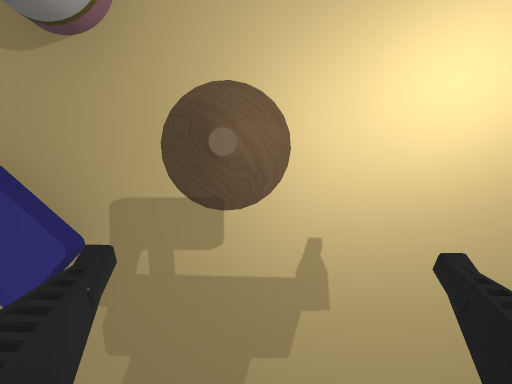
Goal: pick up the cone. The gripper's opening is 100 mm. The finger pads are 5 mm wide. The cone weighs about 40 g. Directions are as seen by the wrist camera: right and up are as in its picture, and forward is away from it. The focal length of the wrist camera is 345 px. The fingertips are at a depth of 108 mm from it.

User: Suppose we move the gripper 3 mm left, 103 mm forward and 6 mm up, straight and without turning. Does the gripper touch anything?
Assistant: No.
